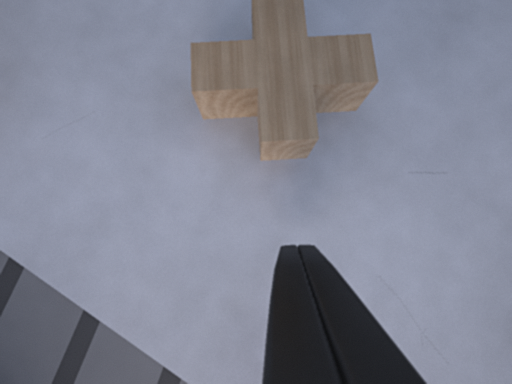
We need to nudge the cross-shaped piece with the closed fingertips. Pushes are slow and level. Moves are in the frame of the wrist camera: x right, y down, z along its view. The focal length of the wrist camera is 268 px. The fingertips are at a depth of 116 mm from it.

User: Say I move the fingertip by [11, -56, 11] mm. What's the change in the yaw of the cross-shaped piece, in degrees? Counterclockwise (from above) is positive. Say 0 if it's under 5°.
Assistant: 8

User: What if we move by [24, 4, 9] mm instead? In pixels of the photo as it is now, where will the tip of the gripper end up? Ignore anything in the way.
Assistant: [346, 255]

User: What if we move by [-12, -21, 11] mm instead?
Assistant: [269, 199]

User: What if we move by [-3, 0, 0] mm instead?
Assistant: [289, 250]
